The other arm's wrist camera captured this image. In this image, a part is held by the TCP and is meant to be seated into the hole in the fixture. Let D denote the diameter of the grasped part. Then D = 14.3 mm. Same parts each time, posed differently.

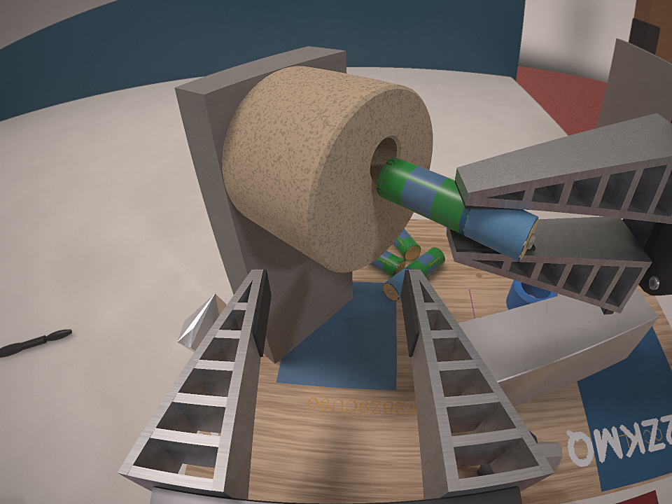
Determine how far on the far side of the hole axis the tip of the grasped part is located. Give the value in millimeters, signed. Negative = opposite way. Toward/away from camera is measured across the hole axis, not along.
2
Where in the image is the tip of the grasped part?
(388, 177)
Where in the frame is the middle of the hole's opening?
(386, 160)
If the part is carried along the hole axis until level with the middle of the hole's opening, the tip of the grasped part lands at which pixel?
(384, 175)
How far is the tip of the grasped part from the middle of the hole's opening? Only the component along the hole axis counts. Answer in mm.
2 mm

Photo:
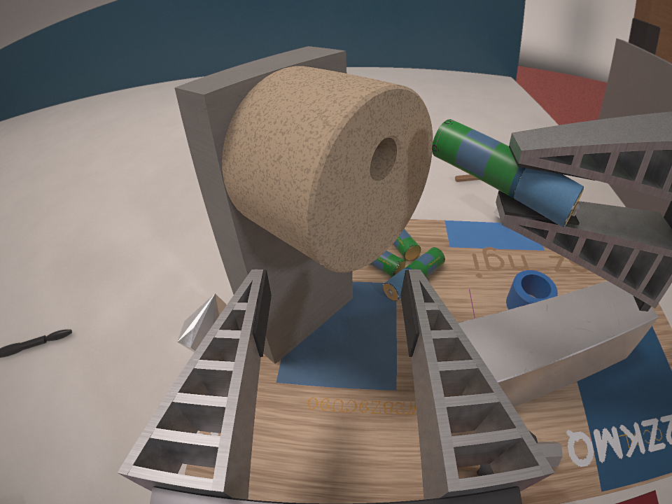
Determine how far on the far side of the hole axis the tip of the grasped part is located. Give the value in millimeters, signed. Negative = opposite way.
14
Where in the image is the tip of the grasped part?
(442, 137)
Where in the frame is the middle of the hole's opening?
(386, 160)
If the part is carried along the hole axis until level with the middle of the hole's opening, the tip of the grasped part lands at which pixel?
(418, 129)
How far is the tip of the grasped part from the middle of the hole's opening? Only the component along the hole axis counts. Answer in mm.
10 mm

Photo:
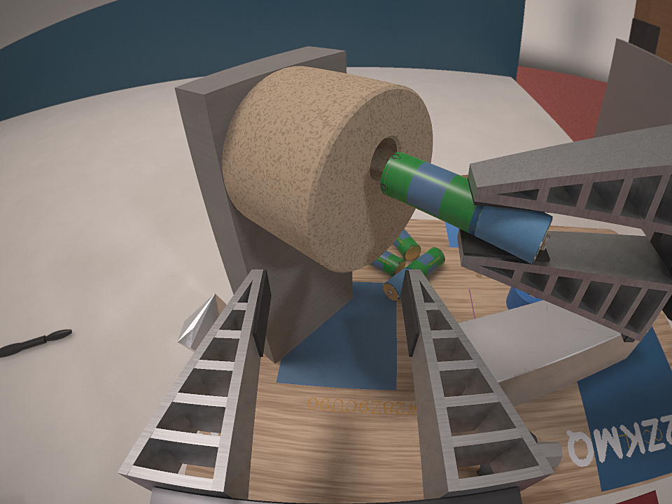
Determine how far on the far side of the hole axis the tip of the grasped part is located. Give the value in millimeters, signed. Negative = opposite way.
-4
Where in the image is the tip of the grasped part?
(392, 173)
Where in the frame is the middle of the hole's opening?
(386, 160)
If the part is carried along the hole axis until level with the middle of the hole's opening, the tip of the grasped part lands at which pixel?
(376, 166)
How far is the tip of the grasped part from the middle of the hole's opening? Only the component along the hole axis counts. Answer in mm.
6 mm

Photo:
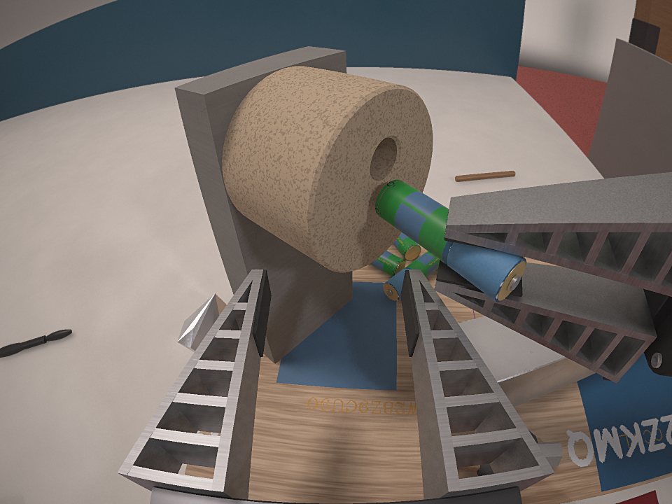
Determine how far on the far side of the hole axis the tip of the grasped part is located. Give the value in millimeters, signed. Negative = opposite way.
5
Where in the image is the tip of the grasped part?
(390, 198)
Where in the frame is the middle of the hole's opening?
(386, 160)
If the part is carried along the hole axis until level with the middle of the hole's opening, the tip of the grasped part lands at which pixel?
(380, 194)
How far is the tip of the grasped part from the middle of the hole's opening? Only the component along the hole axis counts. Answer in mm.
4 mm

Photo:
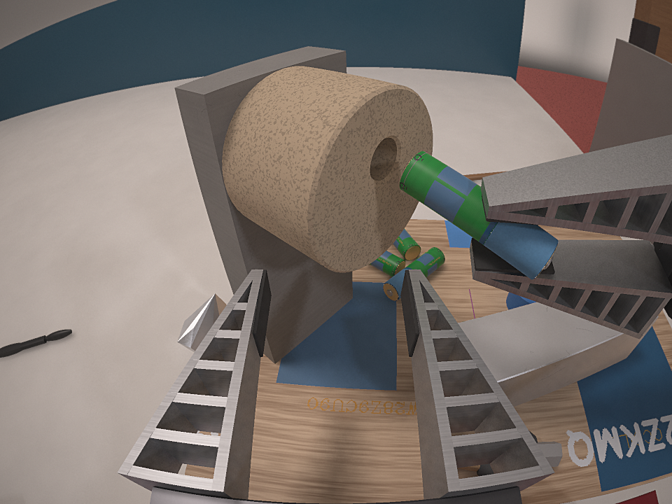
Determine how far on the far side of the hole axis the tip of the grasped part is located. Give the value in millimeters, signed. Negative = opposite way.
0
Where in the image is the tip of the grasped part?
(411, 169)
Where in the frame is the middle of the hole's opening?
(386, 160)
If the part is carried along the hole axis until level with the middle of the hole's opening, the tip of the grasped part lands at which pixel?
(386, 160)
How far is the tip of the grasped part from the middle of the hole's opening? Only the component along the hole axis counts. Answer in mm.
10 mm

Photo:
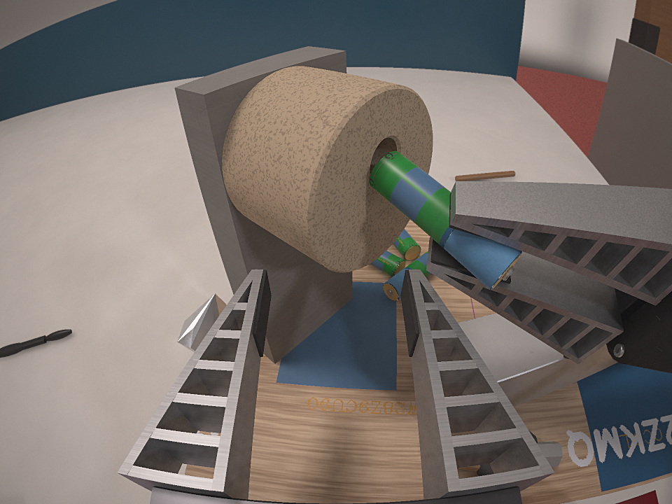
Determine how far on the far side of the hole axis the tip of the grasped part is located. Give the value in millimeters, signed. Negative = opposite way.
-2
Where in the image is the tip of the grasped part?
(384, 169)
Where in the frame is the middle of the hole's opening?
(386, 160)
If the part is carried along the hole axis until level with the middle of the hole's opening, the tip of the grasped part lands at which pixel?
(379, 167)
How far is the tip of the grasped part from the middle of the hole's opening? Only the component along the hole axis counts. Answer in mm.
2 mm

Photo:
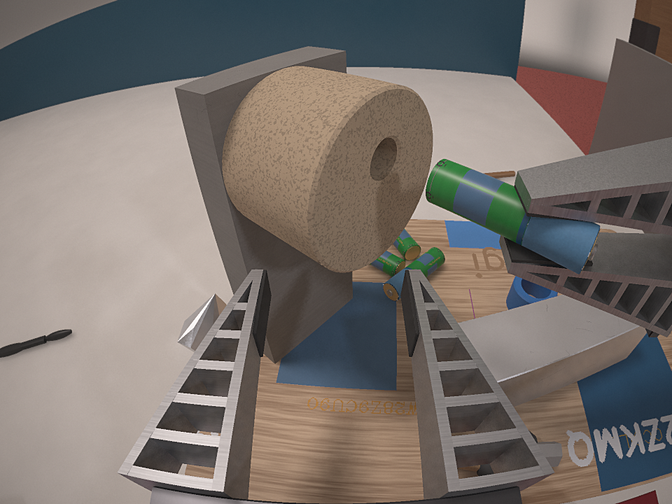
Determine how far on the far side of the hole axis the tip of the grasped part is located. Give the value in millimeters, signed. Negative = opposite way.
0
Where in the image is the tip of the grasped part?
(436, 180)
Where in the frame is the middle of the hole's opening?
(386, 160)
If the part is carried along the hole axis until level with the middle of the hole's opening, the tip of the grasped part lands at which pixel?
(386, 160)
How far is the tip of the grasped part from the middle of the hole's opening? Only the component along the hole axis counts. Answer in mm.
19 mm

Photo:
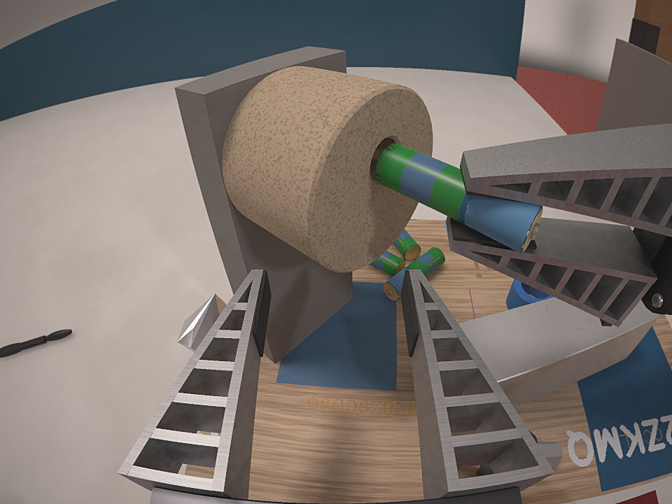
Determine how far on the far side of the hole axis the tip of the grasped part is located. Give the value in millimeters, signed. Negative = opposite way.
-2
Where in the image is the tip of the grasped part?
(388, 163)
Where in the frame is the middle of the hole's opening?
(386, 160)
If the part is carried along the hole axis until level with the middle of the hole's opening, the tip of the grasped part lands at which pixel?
(382, 161)
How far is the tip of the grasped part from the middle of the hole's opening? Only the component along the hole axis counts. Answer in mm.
2 mm
